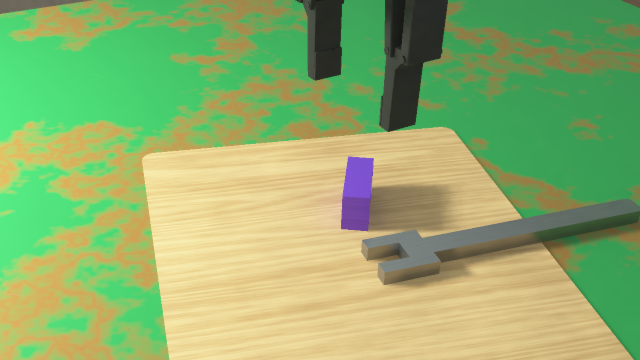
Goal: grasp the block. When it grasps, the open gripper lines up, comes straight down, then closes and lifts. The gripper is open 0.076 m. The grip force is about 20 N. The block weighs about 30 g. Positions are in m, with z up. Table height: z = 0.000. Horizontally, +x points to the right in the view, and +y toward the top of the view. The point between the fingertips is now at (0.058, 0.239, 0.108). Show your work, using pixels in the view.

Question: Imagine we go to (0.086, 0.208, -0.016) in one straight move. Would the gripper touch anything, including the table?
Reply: Path of the gripper's tip: (358, 98) to (390, 277)
Height above the table: 0.108 m to -0.016 m
After 0.085 m, a finger hits the block at (342, 192).
Answer: Yes
